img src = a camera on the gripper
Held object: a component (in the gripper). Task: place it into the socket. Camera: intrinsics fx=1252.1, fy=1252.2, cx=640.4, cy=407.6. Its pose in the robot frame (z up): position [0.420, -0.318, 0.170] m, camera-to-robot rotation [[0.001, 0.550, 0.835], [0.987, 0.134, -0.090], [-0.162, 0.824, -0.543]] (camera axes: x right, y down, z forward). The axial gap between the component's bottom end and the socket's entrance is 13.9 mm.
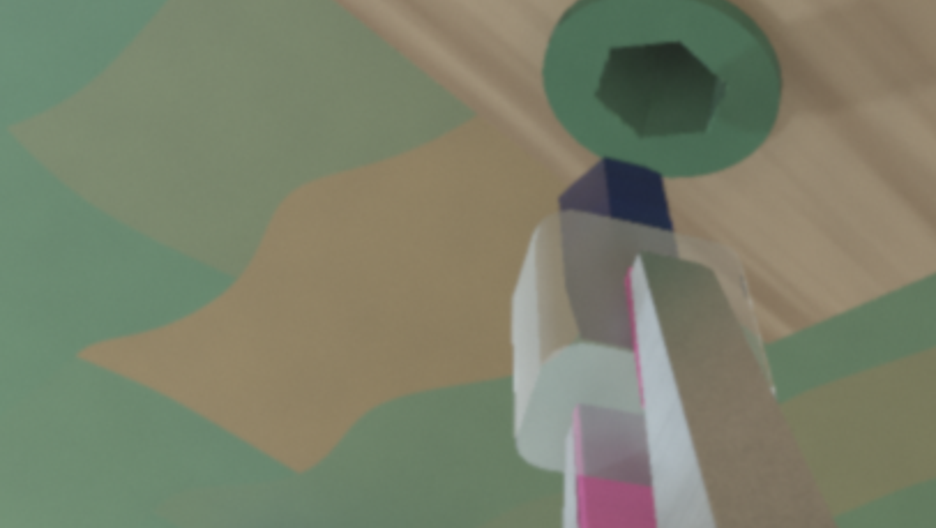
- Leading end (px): [613, 190]
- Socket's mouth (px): [659, 92]
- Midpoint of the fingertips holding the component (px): [634, 349]
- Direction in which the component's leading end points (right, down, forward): [-0.09, -0.66, 0.74]
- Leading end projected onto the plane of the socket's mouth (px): [629, 122]

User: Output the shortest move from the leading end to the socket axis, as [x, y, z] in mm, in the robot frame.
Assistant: [-6.6, 4.5, 0.0]

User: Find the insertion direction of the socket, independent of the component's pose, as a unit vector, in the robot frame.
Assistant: [0.00, 0.00, -1.00]

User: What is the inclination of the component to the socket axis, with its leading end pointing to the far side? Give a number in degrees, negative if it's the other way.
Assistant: +17

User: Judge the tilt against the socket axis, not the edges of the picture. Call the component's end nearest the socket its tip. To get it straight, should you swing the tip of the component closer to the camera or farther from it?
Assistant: closer

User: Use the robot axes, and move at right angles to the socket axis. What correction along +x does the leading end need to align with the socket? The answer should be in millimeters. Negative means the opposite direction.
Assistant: -7

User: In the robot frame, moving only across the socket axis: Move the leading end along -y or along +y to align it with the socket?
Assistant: +y

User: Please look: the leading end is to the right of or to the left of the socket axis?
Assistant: Left

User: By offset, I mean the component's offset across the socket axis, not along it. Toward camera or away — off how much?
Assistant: 7 mm away from the camera.

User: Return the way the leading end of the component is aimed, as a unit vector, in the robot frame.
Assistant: [0.25, -0.25, -0.94]

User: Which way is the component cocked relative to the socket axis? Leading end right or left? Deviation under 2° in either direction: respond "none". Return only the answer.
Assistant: Left
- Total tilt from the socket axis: 21°
